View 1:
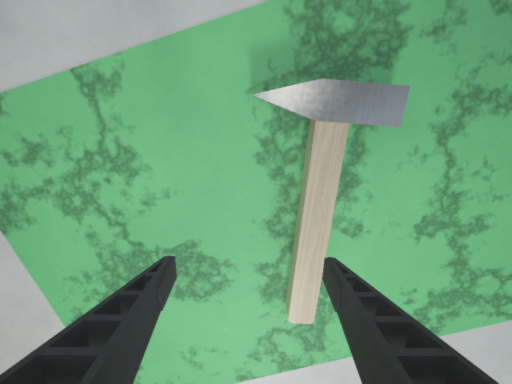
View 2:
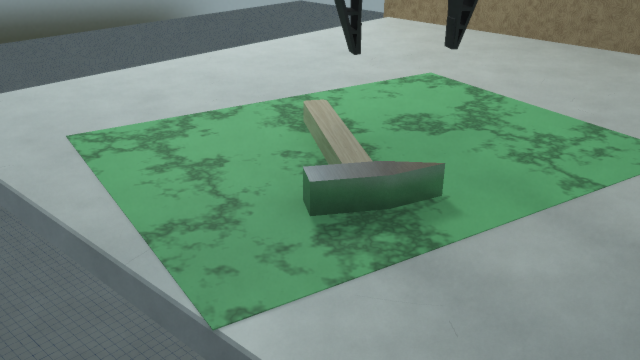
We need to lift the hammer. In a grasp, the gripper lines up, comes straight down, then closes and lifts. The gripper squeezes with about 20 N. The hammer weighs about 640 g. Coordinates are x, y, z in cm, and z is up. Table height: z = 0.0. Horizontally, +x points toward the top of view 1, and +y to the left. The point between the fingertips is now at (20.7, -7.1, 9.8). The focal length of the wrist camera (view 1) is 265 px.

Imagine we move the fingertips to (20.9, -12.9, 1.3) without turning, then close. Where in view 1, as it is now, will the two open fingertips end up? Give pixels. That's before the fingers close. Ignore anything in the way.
(267, 207) and (363, 208)

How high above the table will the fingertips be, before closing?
1.3 cm

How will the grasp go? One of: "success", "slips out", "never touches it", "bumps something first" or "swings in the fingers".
swings in the fingers
